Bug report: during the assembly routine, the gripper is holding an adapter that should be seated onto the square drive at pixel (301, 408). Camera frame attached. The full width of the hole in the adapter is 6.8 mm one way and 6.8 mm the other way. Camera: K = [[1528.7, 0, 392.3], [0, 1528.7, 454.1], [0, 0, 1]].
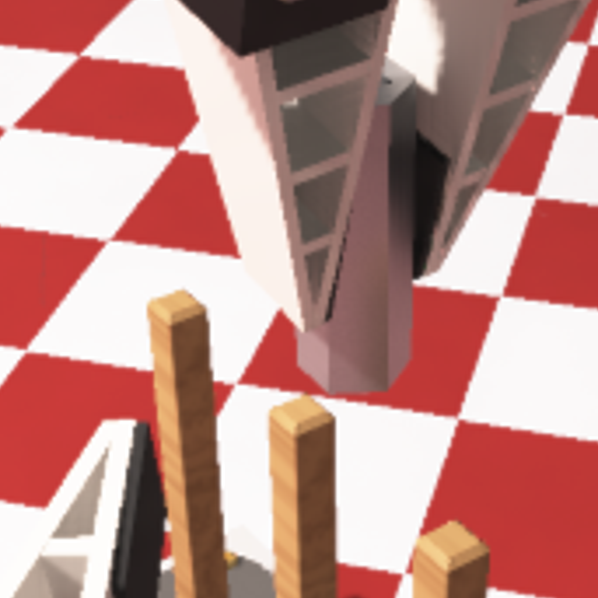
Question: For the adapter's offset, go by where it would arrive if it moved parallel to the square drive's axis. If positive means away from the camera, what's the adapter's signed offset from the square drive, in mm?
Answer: +8.8 mm
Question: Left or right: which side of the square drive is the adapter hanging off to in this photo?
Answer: right
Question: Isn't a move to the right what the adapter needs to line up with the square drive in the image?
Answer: No
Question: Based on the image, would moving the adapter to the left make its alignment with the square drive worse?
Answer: No
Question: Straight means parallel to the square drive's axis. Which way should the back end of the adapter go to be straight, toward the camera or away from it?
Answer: Away from the camera, by 3°.
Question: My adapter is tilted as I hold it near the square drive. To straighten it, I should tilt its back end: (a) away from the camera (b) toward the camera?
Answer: a
